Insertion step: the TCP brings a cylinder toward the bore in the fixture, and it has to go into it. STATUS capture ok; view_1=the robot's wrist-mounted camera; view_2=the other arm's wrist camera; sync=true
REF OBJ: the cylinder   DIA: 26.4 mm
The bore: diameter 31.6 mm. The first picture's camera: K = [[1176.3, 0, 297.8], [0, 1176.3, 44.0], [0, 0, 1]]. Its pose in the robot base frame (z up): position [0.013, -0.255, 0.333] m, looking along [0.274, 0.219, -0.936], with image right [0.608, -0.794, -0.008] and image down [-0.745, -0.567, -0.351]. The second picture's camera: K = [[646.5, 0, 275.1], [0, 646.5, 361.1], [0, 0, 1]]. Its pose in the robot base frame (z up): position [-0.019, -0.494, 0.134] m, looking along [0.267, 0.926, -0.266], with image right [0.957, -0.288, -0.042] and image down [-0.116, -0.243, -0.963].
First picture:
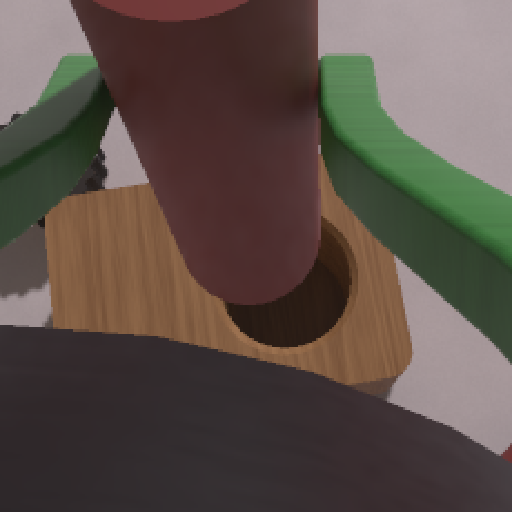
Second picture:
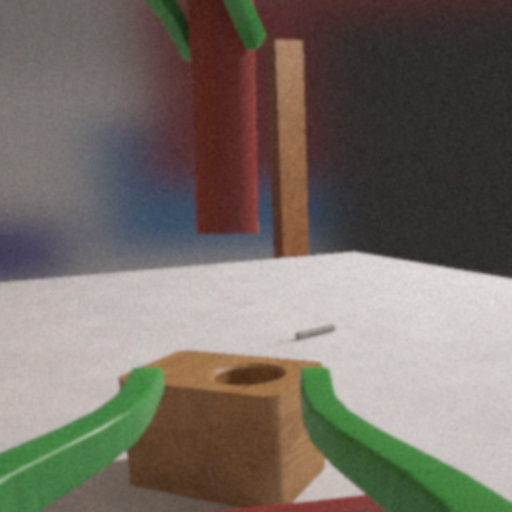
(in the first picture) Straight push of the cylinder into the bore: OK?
Not yet. Swing the cylinder's tail end 4° down in the image, pivoting on its tip. Shift the cylinder 5.4 mm right and 1.9 mm up in the image. Then guide it straight in.
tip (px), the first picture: (250, 234)
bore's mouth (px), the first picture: (285, 279)
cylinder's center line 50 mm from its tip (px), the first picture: (230, 144)
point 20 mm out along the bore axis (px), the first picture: (283, 264)
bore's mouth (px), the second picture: (247, 373)
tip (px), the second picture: (227, 233)
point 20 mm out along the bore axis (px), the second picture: (245, 330)
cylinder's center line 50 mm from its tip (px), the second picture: (223, 109)
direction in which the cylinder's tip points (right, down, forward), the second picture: [0.01, 0.98, 0.20]
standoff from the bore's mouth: 62.2 mm
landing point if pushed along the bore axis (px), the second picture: (235, 373)
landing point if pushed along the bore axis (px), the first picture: (262, 286)
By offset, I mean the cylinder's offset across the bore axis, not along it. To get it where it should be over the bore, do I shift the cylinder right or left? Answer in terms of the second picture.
right
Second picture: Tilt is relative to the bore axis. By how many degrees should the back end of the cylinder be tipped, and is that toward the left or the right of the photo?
2°, toward the left.
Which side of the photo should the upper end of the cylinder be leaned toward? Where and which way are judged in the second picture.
The left.
